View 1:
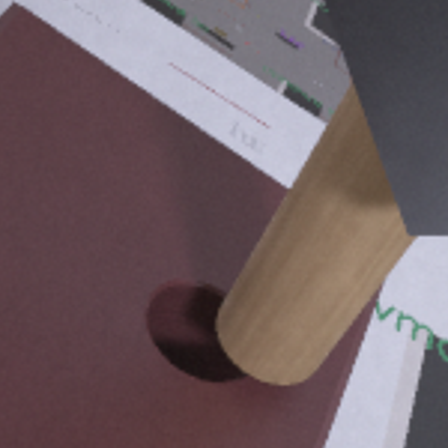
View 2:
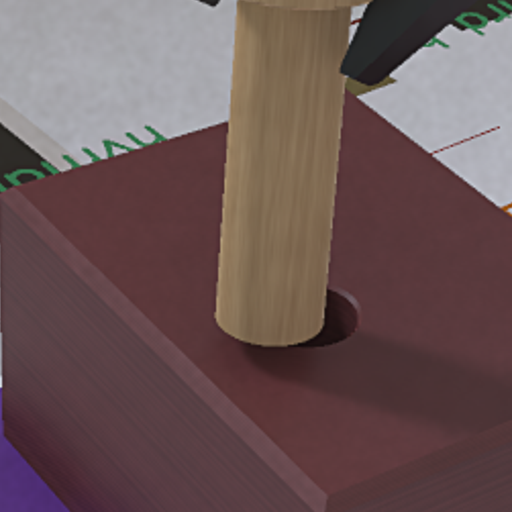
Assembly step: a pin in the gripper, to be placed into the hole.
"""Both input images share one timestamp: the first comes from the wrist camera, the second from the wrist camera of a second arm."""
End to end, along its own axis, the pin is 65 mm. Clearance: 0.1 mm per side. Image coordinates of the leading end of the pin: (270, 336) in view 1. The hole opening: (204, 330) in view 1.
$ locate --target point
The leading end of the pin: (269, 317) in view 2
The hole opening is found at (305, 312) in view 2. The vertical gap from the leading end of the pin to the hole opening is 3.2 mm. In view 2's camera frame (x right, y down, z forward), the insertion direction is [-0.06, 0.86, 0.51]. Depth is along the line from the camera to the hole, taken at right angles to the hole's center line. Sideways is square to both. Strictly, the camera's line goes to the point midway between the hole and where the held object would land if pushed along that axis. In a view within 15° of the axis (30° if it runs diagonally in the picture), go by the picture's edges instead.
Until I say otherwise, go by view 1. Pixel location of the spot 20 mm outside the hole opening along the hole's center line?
(277, 232)
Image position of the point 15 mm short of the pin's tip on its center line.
(317, 265)
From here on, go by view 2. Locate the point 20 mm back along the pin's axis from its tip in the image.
(280, 178)
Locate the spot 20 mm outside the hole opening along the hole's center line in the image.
(312, 184)
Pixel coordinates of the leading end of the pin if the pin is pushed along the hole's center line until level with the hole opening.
(268, 337)
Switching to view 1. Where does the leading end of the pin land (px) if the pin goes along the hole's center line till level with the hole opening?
(259, 349)
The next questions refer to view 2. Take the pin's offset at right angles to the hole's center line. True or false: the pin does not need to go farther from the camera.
False
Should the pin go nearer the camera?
No
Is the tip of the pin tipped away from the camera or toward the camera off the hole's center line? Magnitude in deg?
6° toward
